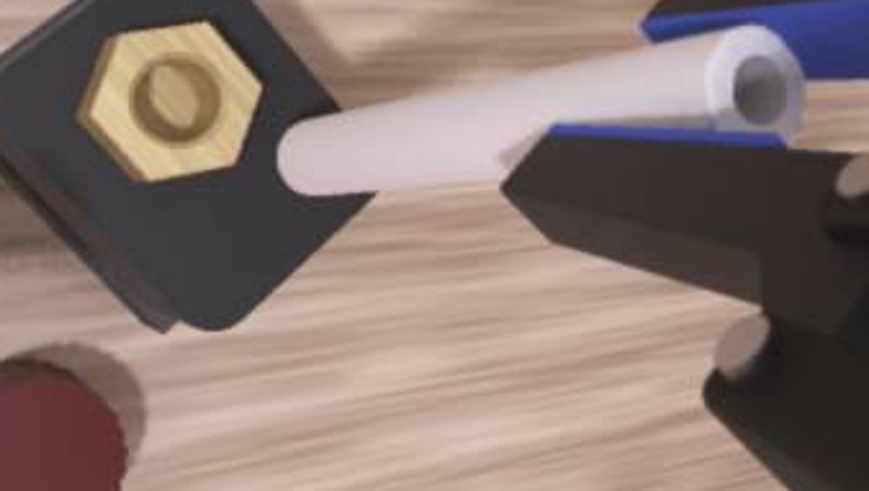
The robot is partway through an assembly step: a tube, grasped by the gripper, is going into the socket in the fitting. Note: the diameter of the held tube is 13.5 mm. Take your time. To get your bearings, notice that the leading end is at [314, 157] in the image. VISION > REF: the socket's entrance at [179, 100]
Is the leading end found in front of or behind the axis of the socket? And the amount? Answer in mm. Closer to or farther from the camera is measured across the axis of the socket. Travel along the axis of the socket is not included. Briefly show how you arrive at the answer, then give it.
Leading end at [314, 157], socket at [179, 100]
Gap along the axis ≈ 3.9 mm
Pushed straight in, it lands at [307, 157]
Its miss has a component of 124.0 px away from the viewer
Scale that way ≈ 5.81 px/mm
Offset = 124.0 / 5.81 = 21.3 mm
Answer: 21.3 mm behind

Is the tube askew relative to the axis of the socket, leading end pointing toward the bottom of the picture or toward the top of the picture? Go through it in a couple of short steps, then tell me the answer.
Leading end at [314, 157]
50 mm back along its center line: [445, 137]
If it were straight, that would be at [428, 157]
The difference has a component of 18.1 px toward the top of the picture
At about 6.96 px/mm, that's 18.1 / 6.96 = 2.6 mm
Its tail end leans asin(2.6 / 50) = 3° that way, so its leading end points toward the bottom of the picture
Answer: Down

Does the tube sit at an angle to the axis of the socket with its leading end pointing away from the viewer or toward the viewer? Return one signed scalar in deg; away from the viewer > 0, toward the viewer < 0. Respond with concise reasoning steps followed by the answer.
If it were straight, the tube would be seen about 18° from end-on
It's seen about 22° from end-on
Its tail end leans 22 - 18 = 4° away from the viewer, so its leading end points toward the viewer
Answer: -4
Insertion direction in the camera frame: [-0.54, 0.04, 0.84]
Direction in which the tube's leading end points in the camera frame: [-0.59, 0.10, 0.80]
